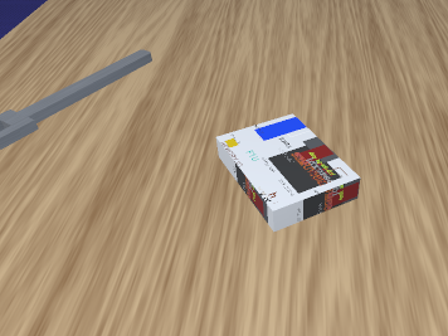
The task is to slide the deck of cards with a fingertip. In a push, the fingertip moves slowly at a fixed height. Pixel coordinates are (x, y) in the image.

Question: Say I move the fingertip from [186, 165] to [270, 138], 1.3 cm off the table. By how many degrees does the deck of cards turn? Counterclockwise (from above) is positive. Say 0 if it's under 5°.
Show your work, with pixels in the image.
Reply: In the image, it goes mostly right.
The center of mass is at [284, 166].
The push's line passes above the center of mass.
Pushing right, above the center of mass, turns it clockwise.
Answer: -38
